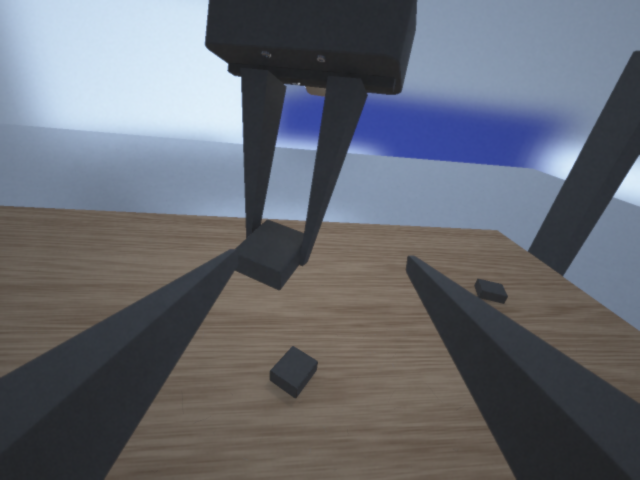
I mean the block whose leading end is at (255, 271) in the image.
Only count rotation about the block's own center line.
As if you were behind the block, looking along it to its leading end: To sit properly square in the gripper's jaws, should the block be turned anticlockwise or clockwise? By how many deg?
clockwise, 5 deg
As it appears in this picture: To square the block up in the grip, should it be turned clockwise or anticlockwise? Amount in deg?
anticlockwise, 5 deg
